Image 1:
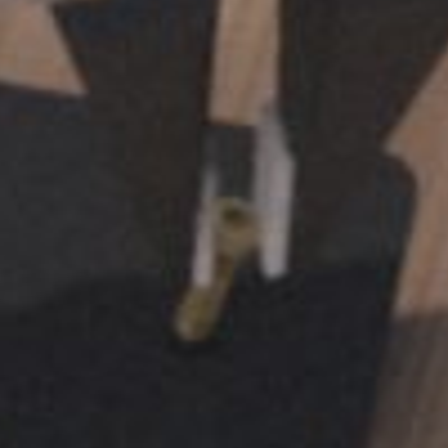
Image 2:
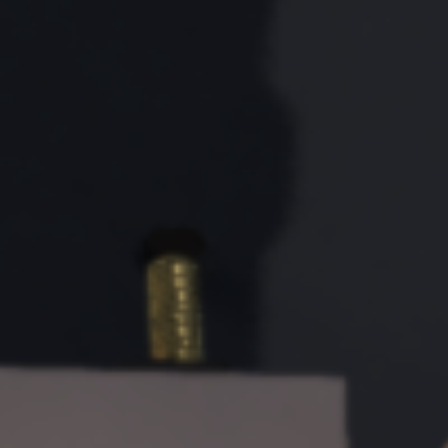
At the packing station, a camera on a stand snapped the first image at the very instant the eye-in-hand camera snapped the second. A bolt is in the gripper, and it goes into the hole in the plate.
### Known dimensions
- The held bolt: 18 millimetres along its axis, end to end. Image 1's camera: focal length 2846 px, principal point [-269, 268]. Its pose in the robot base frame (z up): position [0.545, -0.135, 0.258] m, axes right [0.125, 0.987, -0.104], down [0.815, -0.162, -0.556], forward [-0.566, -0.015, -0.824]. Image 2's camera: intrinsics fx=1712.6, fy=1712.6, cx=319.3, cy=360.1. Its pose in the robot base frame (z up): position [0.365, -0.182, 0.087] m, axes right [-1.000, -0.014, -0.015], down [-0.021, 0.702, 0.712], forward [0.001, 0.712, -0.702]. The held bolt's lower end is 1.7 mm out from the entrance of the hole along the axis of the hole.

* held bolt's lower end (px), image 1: [191, 327]
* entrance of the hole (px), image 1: [192, 335]
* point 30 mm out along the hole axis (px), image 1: [200, 179]
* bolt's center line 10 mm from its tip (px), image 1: [214, 268]
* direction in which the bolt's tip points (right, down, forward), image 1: [-0.13, 0.66, 0.74]
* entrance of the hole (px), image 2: [174, 255]
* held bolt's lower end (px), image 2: [173, 269]
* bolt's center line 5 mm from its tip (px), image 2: [175, 323]
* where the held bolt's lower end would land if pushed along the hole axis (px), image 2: [174, 254]
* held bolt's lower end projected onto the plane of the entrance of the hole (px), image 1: [191, 335]
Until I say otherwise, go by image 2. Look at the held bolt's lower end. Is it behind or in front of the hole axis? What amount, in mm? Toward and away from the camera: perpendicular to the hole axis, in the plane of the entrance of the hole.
0 mm
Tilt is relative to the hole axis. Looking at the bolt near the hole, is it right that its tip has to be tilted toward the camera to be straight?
No
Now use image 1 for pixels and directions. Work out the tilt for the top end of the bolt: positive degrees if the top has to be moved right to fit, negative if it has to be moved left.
-12°
